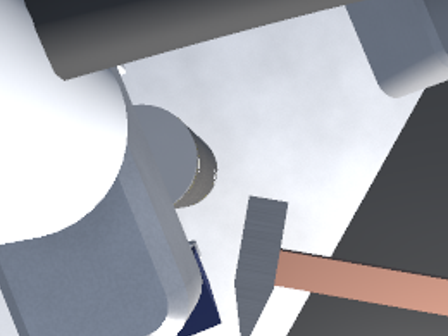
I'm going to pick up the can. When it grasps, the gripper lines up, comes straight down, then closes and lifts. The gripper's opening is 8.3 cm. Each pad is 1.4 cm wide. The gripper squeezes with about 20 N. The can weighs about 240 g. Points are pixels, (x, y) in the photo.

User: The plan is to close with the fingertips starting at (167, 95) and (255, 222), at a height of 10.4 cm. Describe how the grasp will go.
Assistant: A finger catches its edge, and pushes it aside.
